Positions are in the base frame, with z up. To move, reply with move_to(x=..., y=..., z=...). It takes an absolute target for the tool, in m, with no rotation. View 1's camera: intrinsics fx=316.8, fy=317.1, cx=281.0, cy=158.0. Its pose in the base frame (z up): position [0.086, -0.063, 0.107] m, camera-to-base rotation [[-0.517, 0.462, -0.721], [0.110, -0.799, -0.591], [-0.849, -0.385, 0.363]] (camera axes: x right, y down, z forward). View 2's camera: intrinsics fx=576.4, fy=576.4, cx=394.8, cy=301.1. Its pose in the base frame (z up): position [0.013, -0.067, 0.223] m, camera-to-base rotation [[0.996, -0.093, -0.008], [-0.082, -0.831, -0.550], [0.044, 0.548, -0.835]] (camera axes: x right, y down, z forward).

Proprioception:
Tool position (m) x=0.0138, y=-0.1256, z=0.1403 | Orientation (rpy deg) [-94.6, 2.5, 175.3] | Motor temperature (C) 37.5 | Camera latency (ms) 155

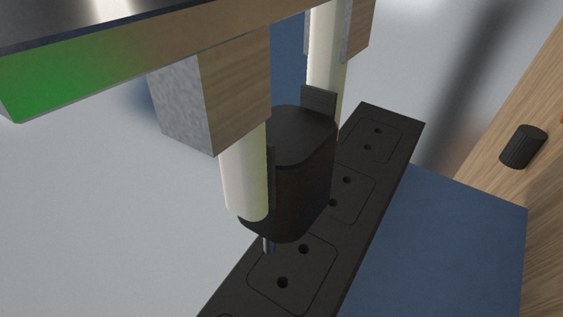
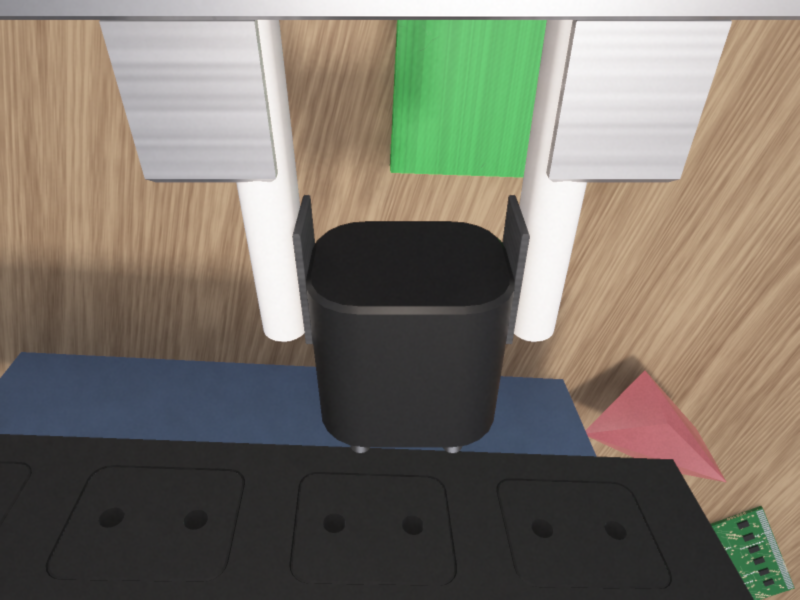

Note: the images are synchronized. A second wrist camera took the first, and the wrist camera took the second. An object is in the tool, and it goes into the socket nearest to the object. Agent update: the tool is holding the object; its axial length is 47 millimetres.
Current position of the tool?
x=0.0138, y=-0.1256, z=0.1403
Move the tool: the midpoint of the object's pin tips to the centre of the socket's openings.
move_to(x=0.0040, y=-0.1549, z=0.1372)
